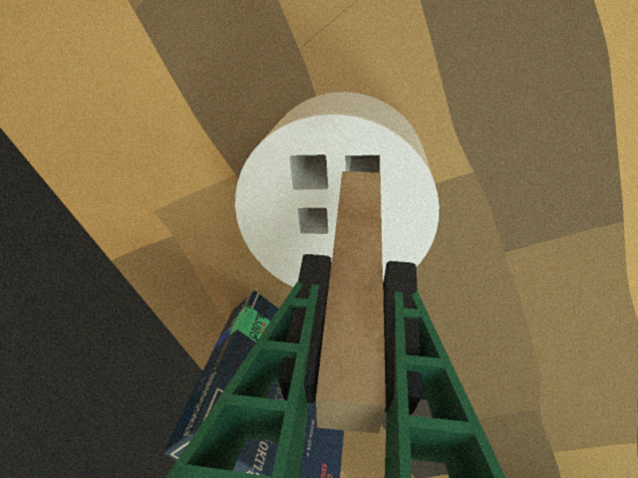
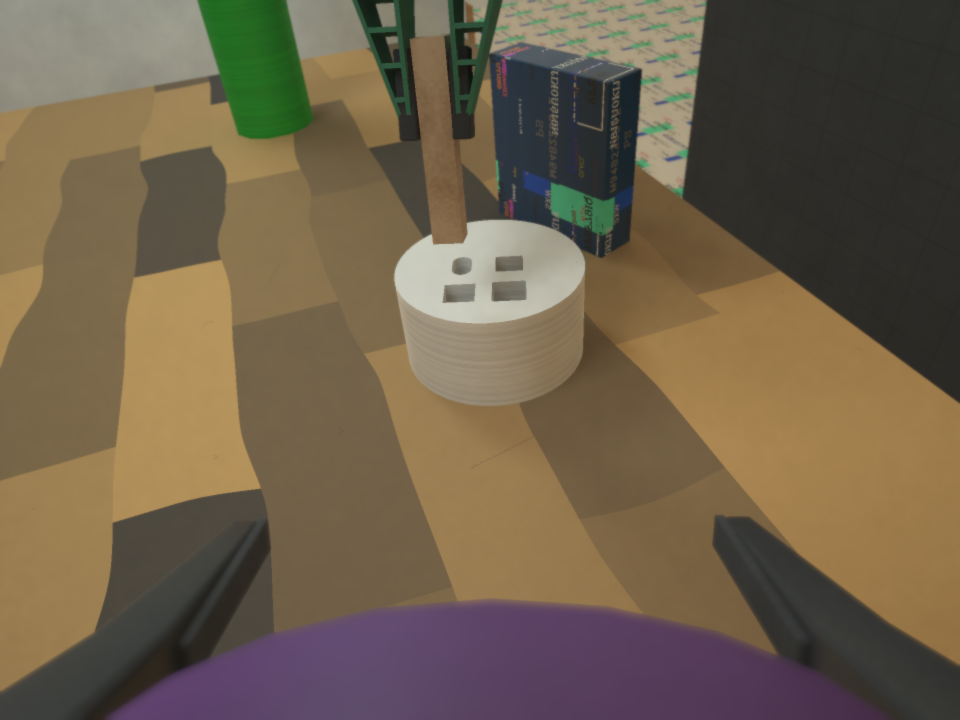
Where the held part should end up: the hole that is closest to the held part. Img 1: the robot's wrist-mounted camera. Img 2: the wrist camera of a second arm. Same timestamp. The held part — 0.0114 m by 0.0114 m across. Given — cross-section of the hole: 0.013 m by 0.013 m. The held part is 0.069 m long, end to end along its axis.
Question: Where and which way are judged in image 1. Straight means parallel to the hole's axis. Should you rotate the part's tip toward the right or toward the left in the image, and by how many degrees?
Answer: Toward the right, 2°
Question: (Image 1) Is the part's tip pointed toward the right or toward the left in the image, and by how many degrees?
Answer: Toward the left, 2°
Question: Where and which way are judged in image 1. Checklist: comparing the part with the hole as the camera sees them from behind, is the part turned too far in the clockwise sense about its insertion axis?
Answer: Yes
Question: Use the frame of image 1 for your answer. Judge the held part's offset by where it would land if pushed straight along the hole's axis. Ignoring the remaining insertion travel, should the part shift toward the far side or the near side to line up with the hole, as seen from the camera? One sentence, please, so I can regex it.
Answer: It should shift toward the far side.
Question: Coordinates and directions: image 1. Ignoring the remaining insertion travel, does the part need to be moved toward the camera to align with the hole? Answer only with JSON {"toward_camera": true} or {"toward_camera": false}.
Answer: {"toward_camera": false}
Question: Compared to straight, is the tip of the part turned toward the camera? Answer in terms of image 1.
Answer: Yes
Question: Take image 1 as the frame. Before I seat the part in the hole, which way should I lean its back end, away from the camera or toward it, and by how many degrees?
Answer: Toward the camera, by 12 degrees.
